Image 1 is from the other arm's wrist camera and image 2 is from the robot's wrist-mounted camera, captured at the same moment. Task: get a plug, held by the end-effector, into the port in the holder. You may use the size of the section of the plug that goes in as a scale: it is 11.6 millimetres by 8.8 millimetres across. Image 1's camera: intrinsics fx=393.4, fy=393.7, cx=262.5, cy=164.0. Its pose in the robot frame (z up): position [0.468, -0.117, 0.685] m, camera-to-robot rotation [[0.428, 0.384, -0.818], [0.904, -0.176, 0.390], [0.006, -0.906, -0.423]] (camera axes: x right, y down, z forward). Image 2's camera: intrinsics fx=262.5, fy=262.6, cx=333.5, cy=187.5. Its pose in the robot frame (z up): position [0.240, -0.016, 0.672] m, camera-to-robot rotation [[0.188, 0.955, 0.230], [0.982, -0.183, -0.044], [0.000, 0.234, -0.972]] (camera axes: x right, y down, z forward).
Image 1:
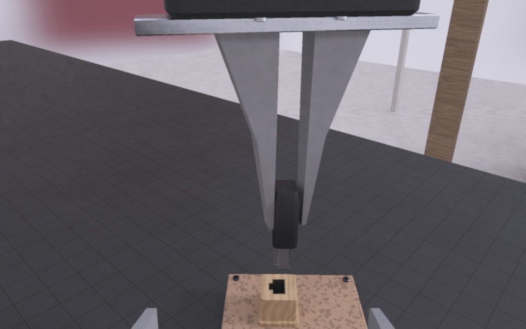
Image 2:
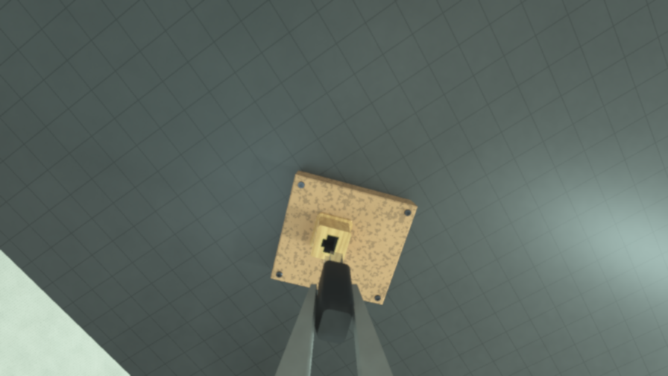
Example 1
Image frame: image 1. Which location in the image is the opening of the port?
[278, 286]
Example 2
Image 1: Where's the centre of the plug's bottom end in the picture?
[283, 262]
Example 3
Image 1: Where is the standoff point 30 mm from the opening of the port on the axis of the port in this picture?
[280, 244]
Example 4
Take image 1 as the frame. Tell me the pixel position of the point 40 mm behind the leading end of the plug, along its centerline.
[285, 200]
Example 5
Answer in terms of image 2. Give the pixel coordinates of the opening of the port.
[330, 244]
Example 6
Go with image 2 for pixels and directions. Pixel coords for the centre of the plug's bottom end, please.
[334, 261]
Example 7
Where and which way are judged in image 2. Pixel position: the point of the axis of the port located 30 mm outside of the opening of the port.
[330, 270]
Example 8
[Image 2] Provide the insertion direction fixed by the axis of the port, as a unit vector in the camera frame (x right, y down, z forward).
[0.00, -0.23, 0.97]
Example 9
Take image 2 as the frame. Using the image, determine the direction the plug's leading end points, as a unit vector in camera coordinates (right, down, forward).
[0.00, -0.23, 0.97]
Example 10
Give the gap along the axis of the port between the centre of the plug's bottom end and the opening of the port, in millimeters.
18 mm
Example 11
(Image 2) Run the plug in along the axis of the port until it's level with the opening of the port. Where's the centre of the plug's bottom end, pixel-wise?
[334, 246]
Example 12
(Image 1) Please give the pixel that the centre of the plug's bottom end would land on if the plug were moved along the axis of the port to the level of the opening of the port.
[282, 287]
